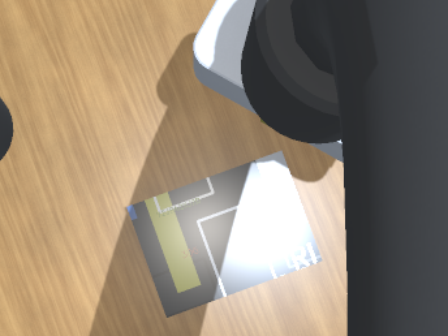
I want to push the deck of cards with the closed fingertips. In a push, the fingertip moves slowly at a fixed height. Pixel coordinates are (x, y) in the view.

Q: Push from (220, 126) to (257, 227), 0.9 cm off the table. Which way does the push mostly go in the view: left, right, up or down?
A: down

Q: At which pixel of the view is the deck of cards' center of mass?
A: (223, 233)

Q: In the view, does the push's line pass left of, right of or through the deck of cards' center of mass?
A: Right of it

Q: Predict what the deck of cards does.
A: It slides, and turns clockwise by about 35° (seen from above).
